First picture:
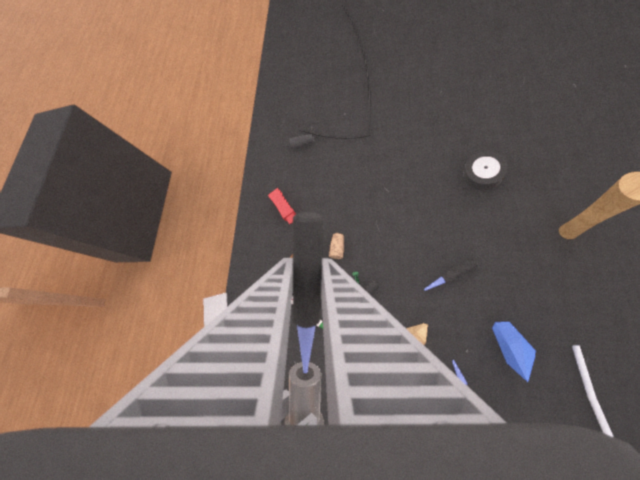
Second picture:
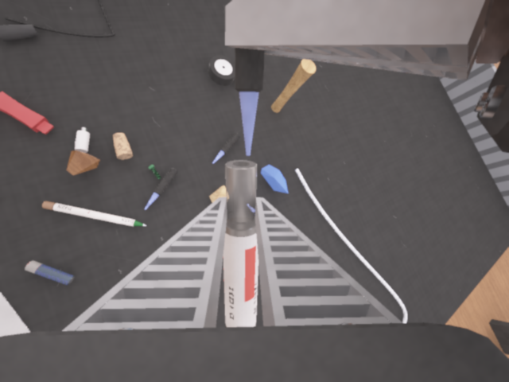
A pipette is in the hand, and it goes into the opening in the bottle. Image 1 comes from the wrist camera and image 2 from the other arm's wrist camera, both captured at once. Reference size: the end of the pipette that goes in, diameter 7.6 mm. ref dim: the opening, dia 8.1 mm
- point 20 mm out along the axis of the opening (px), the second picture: (241, 117)
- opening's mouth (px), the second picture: (241, 164)
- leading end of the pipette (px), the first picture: (305, 371)

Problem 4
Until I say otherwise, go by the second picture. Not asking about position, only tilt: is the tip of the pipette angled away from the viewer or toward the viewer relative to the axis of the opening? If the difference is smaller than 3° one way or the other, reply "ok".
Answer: ok
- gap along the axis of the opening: 5 mm
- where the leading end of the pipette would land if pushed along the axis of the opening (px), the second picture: (247, 165)
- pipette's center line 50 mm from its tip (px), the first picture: (307, 263)
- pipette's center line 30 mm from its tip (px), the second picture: (249, 78)
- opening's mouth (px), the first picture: (305, 373)
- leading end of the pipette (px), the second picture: (248, 155)
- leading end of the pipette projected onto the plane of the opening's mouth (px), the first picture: (305, 380)

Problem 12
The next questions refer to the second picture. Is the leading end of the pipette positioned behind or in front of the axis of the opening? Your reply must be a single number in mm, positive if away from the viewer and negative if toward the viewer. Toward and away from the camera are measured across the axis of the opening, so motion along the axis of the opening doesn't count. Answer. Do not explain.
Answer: -3
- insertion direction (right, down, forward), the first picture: [-0.03, 0.94, 0.33]
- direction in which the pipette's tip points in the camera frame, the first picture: [-0.03, 0.94, 0.33]
